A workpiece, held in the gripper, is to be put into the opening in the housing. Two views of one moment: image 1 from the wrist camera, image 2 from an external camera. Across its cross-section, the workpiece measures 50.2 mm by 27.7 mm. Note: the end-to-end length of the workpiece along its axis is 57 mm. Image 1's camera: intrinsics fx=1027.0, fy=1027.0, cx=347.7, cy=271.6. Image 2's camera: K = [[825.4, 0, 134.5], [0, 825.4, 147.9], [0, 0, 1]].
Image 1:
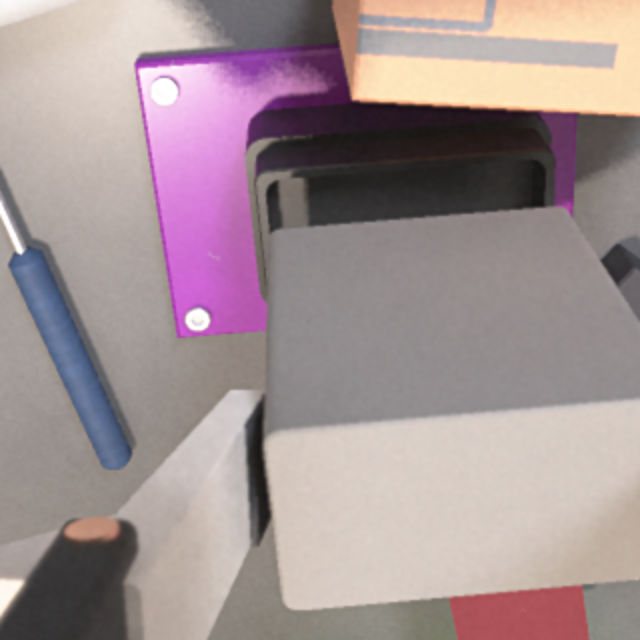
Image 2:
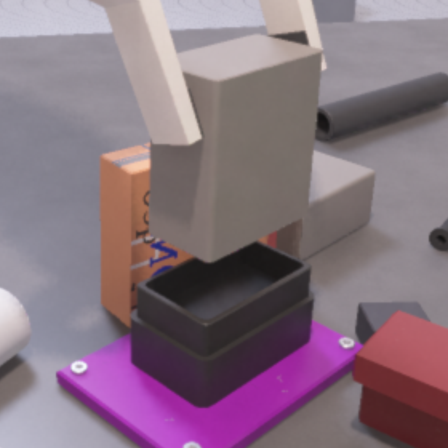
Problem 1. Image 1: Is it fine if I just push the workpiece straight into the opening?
Yes. It's lined up and straight, so slide it straight in.

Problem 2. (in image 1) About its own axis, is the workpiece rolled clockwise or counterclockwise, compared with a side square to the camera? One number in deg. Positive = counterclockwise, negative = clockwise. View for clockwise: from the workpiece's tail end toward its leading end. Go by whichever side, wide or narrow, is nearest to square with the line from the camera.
-12

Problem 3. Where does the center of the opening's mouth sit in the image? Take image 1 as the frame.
(408, 241)

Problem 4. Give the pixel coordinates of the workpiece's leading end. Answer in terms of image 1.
(421, 291)

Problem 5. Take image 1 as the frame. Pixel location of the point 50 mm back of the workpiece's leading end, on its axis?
(470, 472)

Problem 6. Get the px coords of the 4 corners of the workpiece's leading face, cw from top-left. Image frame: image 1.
(266, 229), (569, 204), (564, 348), (282, 372)

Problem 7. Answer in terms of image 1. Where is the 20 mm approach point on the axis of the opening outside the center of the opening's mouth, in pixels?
(421, 291)

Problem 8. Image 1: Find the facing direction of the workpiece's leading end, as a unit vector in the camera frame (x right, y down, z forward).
[-0.06, -0.44, 0.89]

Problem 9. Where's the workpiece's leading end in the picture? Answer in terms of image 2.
(229, 223)

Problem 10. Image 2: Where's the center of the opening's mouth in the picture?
(226, 274)

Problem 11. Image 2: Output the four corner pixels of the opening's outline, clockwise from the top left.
(141, 284), (243, 235), (307, 265), (205, 321)

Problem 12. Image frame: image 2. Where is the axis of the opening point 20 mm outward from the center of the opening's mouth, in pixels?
(229, 221)

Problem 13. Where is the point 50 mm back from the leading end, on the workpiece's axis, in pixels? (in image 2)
(238, 78)

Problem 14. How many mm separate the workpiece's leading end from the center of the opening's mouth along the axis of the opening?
19.4 mm

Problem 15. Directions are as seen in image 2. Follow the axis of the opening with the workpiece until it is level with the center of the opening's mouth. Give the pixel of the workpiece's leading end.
(226, 275)

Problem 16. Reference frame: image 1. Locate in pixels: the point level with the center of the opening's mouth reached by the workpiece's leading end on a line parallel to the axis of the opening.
(408, 243)

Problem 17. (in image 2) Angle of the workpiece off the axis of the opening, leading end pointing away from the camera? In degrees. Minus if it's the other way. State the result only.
0
